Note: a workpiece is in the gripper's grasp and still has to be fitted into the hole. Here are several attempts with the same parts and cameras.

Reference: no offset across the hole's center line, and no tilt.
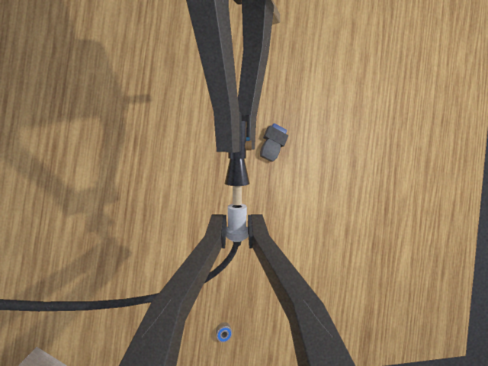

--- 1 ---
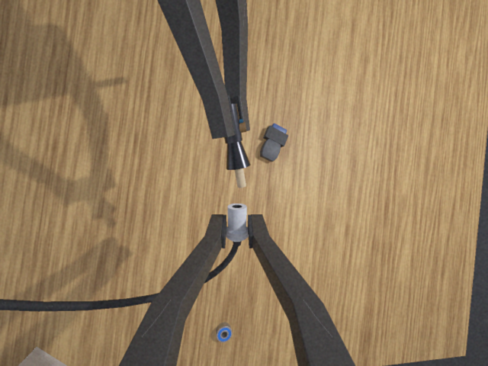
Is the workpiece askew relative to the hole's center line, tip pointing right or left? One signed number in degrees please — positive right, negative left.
+10
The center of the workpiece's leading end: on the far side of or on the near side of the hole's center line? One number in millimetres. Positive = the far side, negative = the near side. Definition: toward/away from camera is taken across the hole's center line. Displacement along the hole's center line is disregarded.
+6

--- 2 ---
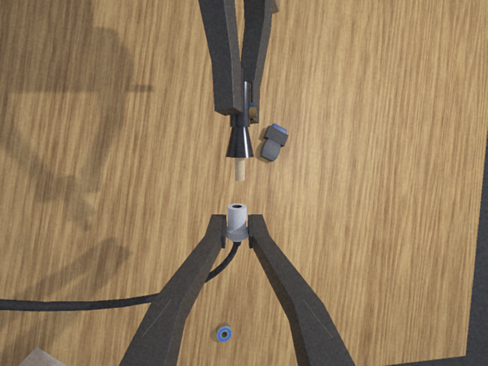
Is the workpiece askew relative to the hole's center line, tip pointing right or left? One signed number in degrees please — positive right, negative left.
0
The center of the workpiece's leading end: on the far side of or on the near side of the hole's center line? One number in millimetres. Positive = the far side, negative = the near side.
-10

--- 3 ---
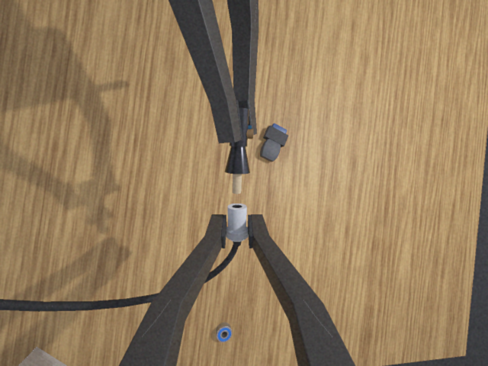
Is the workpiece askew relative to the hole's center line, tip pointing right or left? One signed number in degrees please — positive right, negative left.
-2
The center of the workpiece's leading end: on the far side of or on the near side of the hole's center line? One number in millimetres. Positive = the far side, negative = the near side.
+1

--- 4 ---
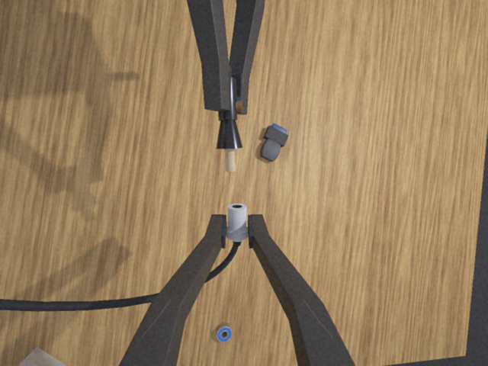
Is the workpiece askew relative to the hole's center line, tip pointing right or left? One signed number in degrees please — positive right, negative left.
+2
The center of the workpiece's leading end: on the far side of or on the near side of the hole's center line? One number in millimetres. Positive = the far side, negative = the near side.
-2

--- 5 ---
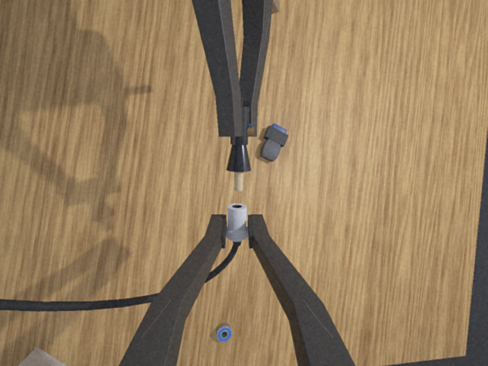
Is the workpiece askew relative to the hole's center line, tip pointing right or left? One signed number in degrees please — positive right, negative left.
-1
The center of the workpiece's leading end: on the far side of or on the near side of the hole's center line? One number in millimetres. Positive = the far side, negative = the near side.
+4

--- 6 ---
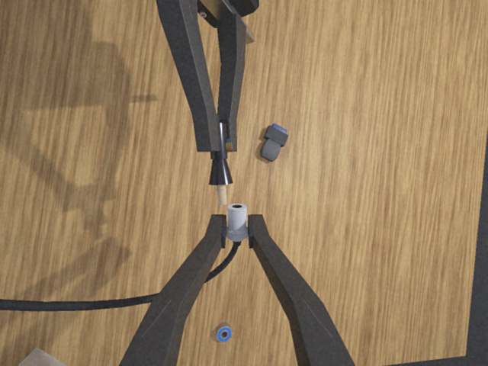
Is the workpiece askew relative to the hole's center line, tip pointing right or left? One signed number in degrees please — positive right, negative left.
+3
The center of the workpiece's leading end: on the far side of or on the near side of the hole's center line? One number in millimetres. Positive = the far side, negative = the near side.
+2

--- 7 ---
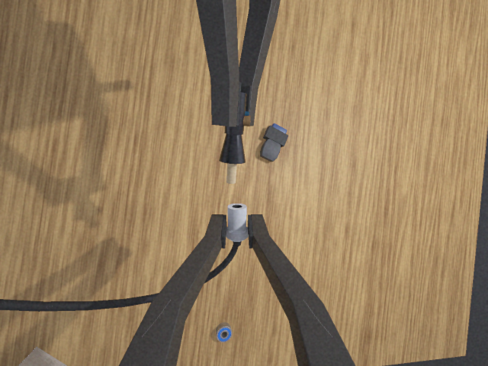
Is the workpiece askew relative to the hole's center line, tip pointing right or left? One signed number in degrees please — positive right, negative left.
-4
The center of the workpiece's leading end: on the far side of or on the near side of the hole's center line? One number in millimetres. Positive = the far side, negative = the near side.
-2
